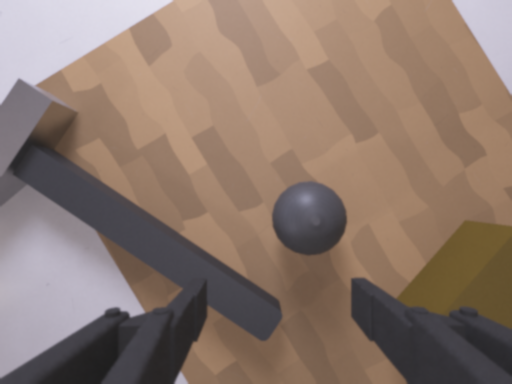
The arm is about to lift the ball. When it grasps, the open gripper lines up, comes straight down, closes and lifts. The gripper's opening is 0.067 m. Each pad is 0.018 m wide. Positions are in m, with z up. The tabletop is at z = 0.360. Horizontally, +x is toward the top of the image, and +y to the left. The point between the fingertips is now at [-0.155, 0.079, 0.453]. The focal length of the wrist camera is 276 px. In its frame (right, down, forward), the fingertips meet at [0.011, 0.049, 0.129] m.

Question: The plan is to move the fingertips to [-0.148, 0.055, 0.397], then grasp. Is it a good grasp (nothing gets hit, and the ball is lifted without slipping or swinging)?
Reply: No.
